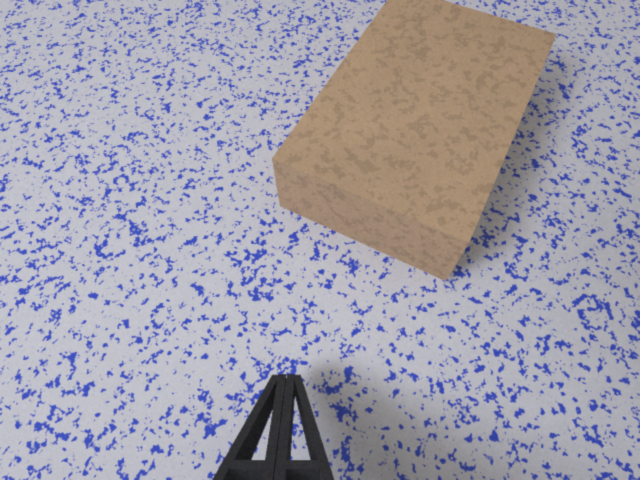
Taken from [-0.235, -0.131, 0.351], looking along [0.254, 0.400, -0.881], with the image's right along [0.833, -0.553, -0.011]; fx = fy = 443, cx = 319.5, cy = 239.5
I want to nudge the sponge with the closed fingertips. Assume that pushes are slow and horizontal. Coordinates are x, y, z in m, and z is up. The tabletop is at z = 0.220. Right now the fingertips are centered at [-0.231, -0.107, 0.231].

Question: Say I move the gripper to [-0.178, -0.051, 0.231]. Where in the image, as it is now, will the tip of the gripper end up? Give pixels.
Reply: [334, 154]

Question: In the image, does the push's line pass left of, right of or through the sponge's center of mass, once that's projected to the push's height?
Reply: Left of it

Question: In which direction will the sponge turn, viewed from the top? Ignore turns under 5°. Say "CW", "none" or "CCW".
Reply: CW

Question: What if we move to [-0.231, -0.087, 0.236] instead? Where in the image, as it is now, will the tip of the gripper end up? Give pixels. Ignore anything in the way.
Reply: [247, 315]

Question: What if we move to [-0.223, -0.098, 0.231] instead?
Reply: [296, 335]
